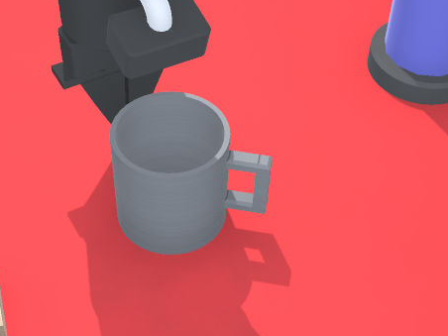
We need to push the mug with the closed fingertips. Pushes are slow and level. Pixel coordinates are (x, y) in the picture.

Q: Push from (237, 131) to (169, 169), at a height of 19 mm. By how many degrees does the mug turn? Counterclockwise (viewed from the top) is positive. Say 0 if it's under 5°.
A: 48

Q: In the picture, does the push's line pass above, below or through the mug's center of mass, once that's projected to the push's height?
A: Above it

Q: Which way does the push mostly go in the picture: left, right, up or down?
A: left
